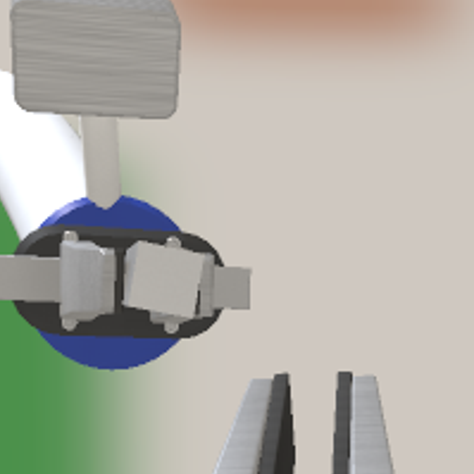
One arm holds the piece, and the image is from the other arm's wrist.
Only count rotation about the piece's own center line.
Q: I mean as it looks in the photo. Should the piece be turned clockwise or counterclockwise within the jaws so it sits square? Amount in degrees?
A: Counterclockwise, 9°
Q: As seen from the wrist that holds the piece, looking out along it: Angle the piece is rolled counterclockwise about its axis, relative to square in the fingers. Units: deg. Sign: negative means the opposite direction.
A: 9
